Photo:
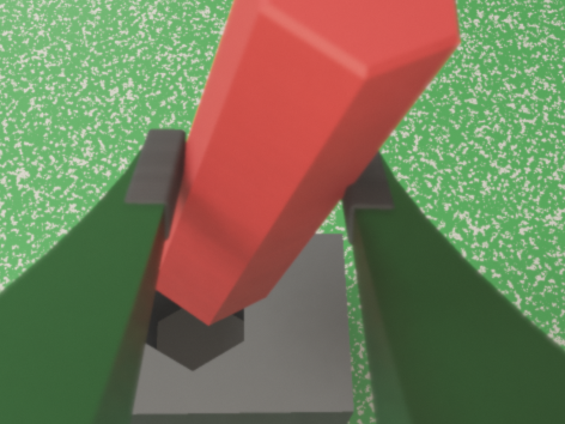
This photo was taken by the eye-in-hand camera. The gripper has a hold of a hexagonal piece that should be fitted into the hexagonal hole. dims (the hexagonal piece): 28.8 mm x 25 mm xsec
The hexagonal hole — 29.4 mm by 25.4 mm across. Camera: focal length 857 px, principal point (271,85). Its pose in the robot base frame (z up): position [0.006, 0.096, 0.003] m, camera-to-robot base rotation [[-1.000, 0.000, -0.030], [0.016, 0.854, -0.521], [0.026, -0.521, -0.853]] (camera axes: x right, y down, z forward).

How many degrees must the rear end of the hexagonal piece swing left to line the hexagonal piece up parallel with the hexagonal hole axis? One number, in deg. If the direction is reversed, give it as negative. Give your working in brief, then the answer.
Tip at (211,262)
50 mm back along its center line: (261,166)
If it were straight, that would be at (201,162)
The difference has a component of 59.0 px right
At about 5.75 px/mm, that's 59.0 / 5.75 = 10.3 mm
Its rear end leans asin(10.3 / 50) = 12° that way, so its tip points left
=> 12

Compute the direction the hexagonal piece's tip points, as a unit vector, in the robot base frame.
[0.21, -0.01, -0.98]

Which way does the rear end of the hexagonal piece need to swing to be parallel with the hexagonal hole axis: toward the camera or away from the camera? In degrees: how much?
Away, 2°

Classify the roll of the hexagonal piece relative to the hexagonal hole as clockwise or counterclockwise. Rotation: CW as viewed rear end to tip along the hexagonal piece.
Clockwise

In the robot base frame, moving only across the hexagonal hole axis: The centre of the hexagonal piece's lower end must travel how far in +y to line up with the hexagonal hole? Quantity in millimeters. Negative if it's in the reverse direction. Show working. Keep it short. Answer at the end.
Move right ≈ -5.6 mm, along [-0.99, -0.16, 0.00]
Move away from the camera ≈ 0.1 mm, along [0.16, -0.99, 0.00]
y: -5.6 × -0.16 + 0.1 × -0.99 = 0.8 mm
=> 0.8

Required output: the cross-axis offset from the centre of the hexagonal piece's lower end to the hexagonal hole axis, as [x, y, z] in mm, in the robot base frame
[5.5, 0.8, 0.0]
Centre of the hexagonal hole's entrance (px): (194,312)
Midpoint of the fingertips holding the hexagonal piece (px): (261,148)
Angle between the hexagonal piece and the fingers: 52°
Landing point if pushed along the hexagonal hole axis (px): (216,309)
